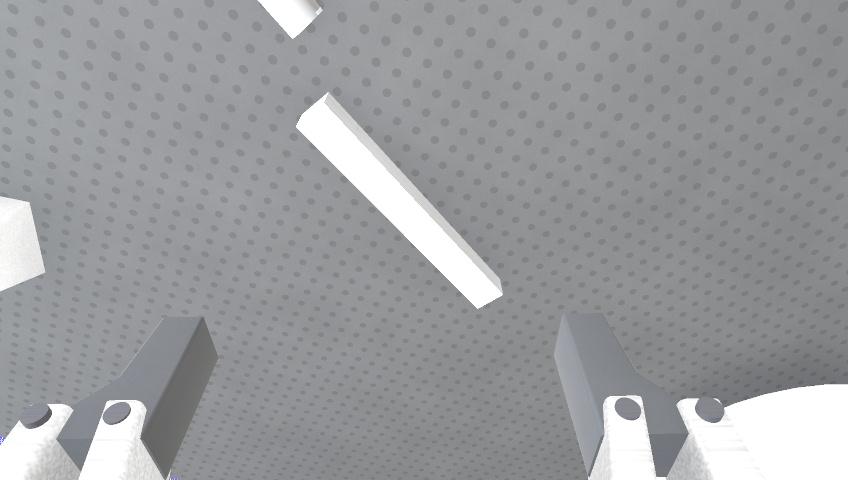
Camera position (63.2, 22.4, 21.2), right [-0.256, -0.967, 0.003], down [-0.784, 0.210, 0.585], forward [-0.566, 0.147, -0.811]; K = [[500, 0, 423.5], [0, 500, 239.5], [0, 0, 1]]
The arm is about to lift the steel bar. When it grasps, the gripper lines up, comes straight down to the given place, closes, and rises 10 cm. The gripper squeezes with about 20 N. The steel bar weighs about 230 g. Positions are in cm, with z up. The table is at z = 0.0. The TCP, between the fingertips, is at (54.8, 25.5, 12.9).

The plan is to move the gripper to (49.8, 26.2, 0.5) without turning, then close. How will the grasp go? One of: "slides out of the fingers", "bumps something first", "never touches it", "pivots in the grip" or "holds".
holds
